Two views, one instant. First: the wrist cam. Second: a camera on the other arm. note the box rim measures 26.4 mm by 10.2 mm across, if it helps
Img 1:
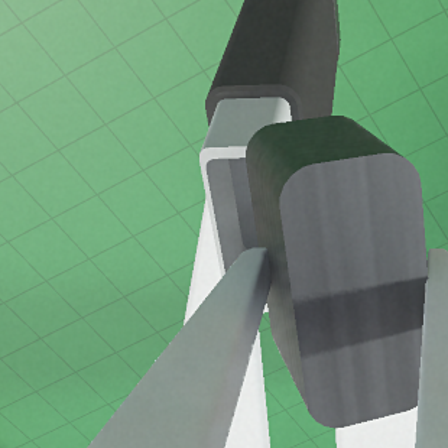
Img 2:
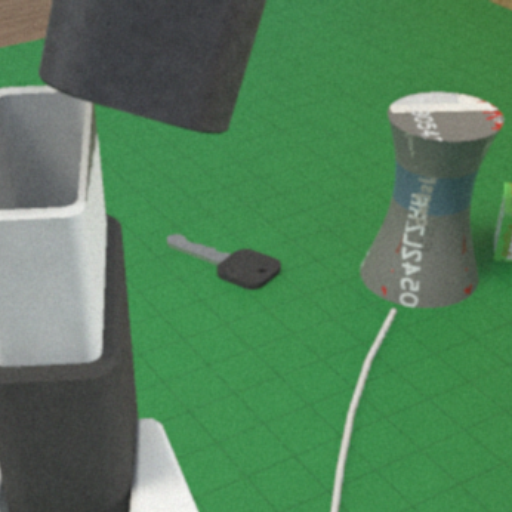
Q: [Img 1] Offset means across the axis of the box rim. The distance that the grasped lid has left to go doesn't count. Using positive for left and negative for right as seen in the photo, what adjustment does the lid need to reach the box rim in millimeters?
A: +8.5 mm

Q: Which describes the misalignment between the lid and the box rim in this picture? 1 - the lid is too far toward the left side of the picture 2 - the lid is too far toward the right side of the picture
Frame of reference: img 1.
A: 2

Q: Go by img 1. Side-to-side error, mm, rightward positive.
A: 8.5 mm

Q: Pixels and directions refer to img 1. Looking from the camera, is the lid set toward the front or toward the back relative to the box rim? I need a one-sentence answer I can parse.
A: It is set toward the front.

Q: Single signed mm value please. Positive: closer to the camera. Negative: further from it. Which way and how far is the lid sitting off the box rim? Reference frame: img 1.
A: 4.4

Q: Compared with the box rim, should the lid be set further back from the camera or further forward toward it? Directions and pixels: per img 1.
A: Further back

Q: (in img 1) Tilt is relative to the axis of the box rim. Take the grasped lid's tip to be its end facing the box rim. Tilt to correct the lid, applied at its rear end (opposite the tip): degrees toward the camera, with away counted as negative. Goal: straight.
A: -16.4°

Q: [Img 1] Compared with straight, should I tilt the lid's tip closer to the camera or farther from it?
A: Closer to the camera.

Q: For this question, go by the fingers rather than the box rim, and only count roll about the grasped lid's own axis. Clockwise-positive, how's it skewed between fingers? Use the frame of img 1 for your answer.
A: -3.2°

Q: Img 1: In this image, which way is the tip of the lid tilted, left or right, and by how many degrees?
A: Left, 14.5 degrees

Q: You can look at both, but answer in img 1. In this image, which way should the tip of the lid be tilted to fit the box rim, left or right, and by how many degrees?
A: Right, 14.5 degrees
